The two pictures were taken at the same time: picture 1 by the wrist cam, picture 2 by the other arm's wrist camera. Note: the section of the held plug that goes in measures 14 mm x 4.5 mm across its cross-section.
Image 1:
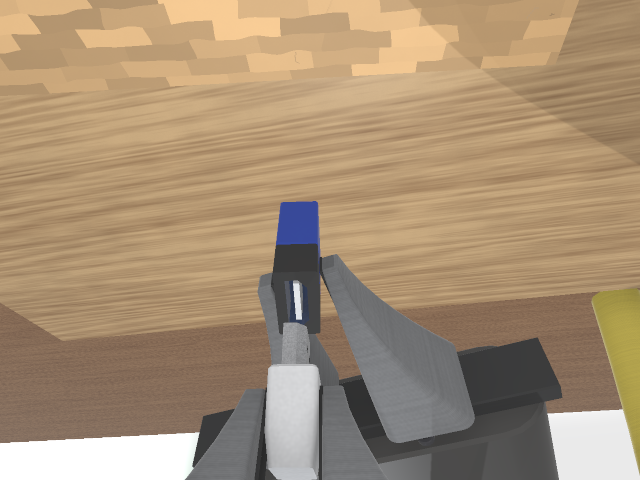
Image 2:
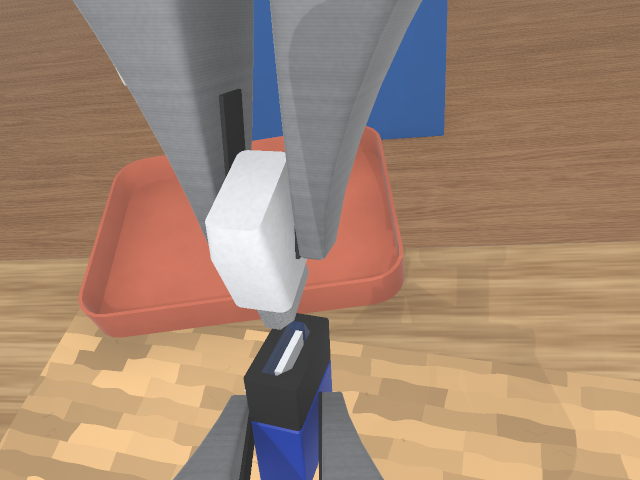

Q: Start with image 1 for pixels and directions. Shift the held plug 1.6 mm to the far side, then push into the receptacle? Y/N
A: No. Tilt the held plug's tail end 21 degrees to the near side, pivoting on its tip. Then make that move, and slide it straight in.
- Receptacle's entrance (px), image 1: [297, 304]
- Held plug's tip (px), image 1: [297, 335]
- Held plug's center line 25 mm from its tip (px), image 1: [294, 463]
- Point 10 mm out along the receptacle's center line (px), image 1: [295, 337]
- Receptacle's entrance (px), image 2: [288, 347]
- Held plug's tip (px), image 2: [289, 294]
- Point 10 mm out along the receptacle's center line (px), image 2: [284, 303]
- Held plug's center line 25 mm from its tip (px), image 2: [251, 196]
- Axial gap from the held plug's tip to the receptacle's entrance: 10.8 mm
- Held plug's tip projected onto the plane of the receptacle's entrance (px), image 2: [294, 342]
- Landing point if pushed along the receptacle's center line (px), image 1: [299, 299]

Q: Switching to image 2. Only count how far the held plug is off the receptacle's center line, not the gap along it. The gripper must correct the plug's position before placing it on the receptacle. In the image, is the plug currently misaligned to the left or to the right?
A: To the right
